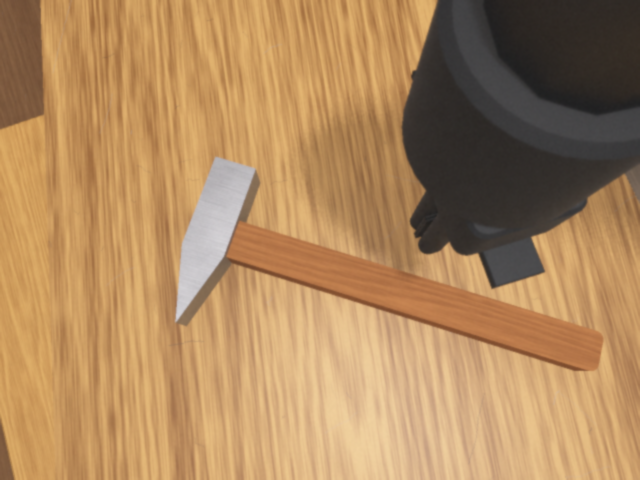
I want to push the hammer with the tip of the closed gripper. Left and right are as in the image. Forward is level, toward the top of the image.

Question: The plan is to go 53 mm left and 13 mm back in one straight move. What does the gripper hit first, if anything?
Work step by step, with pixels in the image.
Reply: Path of the gripper's tip: (426, 232) to (339, 252)
Height above the table: 28 mm to 28 mm
Nothing is in the way.
Answer: Nothing
